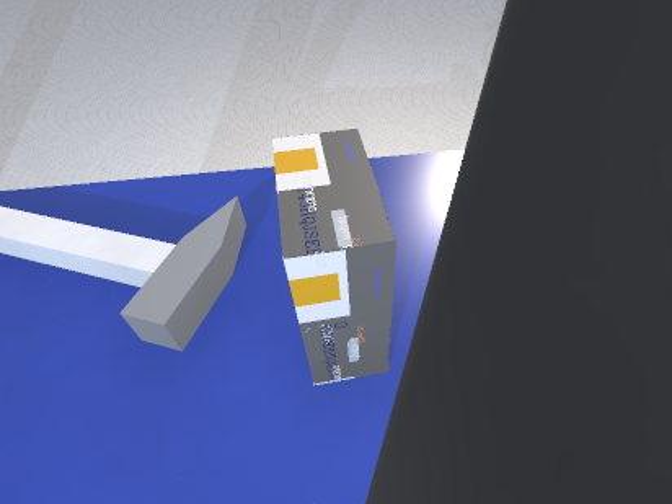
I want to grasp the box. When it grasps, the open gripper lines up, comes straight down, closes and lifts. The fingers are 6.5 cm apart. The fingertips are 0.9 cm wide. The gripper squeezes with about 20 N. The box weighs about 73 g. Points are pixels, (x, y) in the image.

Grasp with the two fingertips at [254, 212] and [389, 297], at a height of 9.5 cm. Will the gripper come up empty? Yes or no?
Yes
